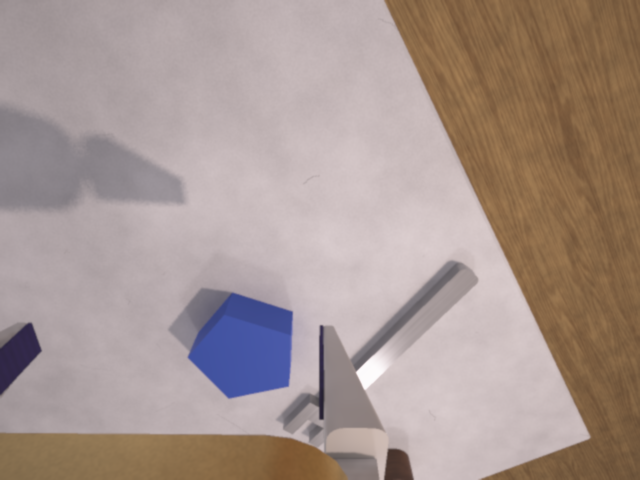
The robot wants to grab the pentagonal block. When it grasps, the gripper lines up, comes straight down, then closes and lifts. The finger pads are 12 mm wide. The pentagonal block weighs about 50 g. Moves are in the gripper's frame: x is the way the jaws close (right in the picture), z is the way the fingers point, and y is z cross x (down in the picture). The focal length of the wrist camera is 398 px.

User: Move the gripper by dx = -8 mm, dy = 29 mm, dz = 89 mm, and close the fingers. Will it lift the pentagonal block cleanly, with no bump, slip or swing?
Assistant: No.
